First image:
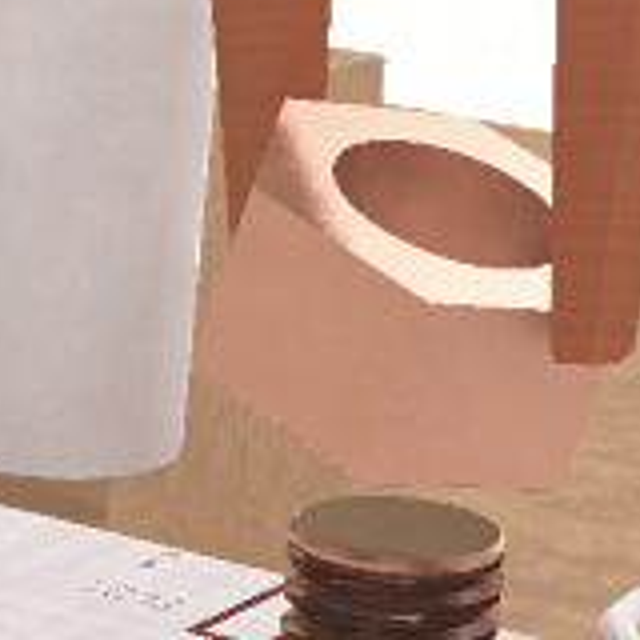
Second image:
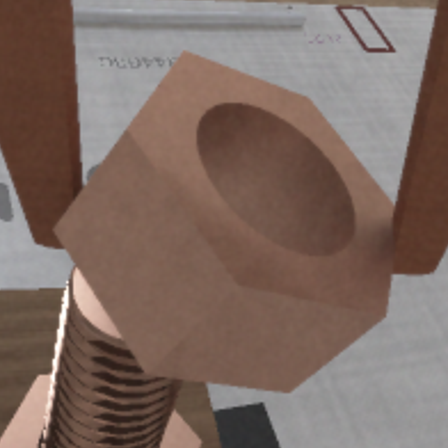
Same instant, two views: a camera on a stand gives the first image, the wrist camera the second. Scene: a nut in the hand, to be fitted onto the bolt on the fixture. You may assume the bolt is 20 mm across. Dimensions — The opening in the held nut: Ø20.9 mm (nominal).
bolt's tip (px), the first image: (398, 526)
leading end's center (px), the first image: (388, 376)
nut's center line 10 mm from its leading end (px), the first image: (424, 275)
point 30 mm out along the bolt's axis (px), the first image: (429, 188)
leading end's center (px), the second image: (196, 263)
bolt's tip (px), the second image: (139, 287)
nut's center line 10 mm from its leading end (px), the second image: (243, 214)
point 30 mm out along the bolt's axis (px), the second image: (180, 120)
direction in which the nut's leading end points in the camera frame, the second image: [-0.55, 0.61, 0.57]
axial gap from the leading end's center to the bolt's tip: 15.5 mm
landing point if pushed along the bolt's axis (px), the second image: (172, 340)
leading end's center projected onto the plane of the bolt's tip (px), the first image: (371, 556)
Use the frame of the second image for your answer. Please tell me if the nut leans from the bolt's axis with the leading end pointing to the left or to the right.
left
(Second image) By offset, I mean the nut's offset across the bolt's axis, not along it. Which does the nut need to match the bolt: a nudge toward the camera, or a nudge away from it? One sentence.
It needs a nudge away from the camera.
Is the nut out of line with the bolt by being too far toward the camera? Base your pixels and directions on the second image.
Yes
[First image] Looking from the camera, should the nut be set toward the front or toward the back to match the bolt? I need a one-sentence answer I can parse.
It should be set toward the back.
